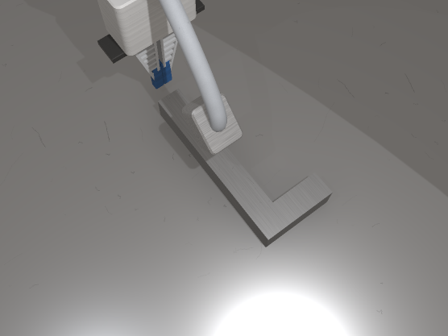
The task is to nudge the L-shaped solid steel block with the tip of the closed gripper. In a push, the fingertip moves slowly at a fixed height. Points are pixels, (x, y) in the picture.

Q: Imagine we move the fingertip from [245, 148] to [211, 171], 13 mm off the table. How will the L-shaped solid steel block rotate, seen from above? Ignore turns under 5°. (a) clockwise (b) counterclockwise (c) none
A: b
